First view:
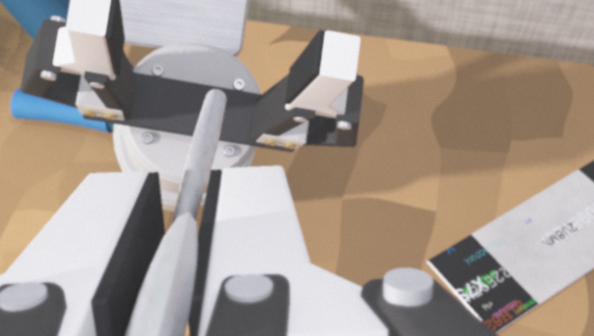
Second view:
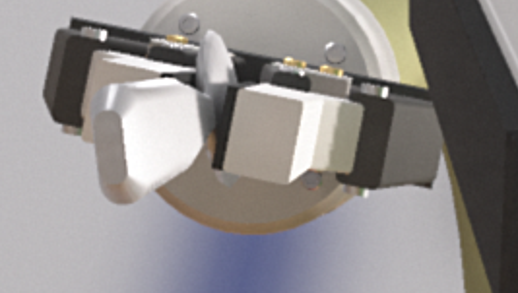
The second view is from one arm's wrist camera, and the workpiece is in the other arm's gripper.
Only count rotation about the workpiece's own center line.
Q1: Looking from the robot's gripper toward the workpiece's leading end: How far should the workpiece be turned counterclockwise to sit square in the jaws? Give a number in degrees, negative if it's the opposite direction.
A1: +19
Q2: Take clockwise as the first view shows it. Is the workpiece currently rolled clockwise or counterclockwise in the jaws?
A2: clockwise
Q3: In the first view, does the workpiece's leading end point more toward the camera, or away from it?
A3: away
